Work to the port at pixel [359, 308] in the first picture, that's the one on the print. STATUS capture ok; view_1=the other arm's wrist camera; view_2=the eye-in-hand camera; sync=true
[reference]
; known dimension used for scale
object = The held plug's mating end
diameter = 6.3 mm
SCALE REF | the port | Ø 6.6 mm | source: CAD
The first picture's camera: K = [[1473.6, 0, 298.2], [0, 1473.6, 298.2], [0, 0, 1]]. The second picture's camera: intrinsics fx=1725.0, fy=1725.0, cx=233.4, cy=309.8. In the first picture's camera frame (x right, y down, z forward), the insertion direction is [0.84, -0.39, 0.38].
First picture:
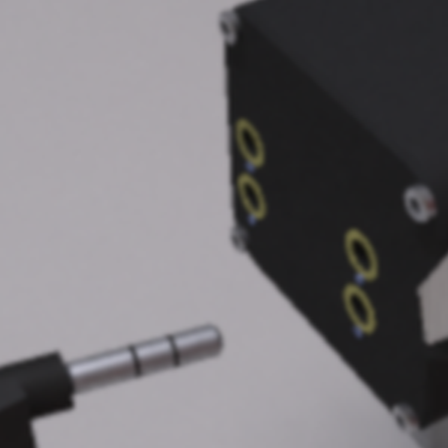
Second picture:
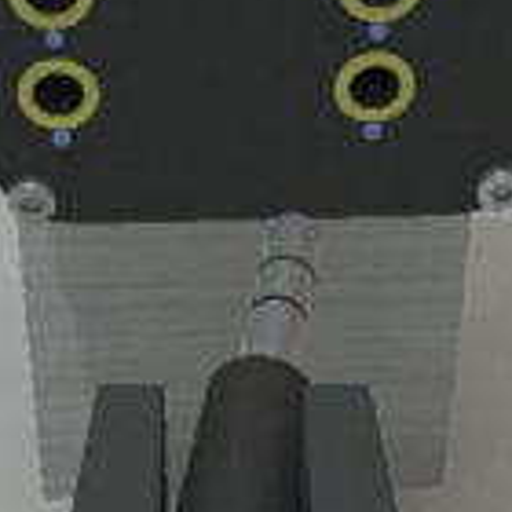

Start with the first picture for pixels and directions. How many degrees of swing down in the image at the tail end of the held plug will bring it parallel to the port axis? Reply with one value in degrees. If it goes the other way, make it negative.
9.7

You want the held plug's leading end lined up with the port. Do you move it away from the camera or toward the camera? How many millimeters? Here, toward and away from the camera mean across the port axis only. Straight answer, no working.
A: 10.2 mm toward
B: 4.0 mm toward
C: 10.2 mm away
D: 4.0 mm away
A

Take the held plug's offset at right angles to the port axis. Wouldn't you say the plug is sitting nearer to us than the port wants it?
No

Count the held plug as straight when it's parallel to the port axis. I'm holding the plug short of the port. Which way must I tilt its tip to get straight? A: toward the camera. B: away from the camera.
B

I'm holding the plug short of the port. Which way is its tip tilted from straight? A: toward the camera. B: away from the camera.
A
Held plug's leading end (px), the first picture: (219, 338)
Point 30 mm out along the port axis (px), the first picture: (223, 373)
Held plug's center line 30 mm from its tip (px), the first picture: (65, 380)
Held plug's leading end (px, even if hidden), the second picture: (295, 233)
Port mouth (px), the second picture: (374, 87)
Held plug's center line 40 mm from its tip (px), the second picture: (247, 466)
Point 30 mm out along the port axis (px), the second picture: (403, 231)
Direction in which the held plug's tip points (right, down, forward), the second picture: [0.14, -0.58, 0.80]
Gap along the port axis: 24.3 mm
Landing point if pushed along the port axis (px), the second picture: (281, 117)
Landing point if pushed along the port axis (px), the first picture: (326, 288)
